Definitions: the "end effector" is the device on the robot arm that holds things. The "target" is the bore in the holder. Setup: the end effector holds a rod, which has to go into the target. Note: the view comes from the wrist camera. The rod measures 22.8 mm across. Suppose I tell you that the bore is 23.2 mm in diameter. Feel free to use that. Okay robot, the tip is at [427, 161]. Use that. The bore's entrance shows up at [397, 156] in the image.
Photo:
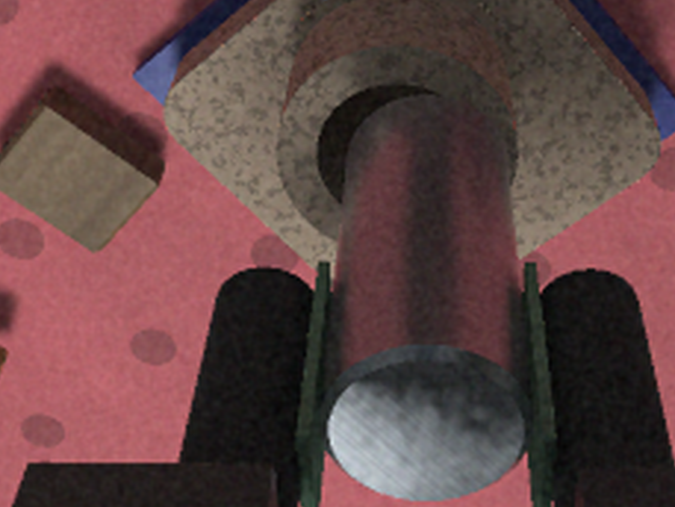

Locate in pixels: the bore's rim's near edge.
[397, 83]

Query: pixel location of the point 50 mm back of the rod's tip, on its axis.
[426, 407]

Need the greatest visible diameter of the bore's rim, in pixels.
162 px

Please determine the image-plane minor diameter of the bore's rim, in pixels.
141 px

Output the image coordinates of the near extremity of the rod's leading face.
[428, 97]

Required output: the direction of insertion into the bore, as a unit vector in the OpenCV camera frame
[0.01, -0.53, 0.85]

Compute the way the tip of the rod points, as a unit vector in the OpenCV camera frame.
[0.02, -0.57, 0.82]

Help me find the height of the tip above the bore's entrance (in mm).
1.9 mm

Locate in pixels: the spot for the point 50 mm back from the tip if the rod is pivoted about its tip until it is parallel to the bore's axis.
[429, 391]

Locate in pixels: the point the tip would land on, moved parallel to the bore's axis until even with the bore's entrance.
[427, 154]

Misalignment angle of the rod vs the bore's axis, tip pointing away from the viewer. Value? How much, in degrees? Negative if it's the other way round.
-3

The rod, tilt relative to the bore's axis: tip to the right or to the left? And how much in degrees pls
0°

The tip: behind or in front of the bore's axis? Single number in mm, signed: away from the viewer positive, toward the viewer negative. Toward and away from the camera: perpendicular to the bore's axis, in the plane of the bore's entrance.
-0.4
